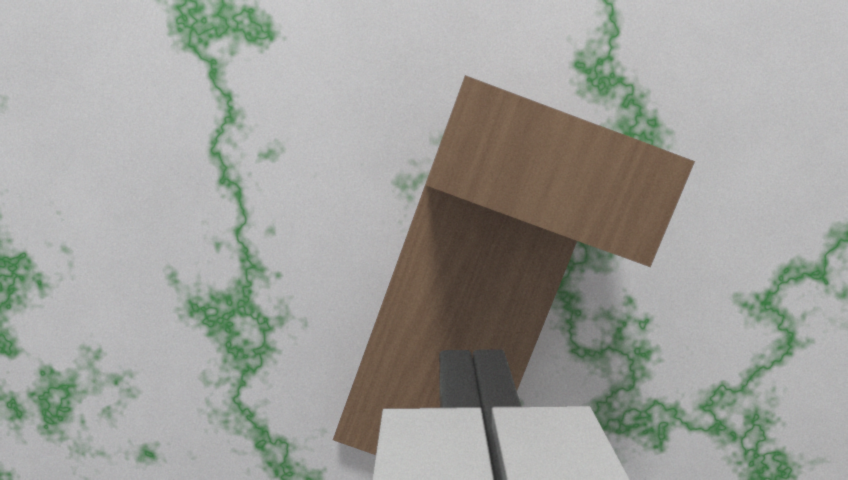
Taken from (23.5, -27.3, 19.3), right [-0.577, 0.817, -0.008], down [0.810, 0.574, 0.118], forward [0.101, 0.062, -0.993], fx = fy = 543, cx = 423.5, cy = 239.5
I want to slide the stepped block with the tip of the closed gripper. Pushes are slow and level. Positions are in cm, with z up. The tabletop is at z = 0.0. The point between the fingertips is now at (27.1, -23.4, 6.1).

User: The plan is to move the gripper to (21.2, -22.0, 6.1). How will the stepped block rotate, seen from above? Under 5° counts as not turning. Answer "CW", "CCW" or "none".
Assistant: CCW

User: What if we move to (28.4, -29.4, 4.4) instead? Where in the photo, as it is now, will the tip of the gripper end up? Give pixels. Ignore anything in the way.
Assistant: (266, 276)

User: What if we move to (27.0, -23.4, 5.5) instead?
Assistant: (472, 370)
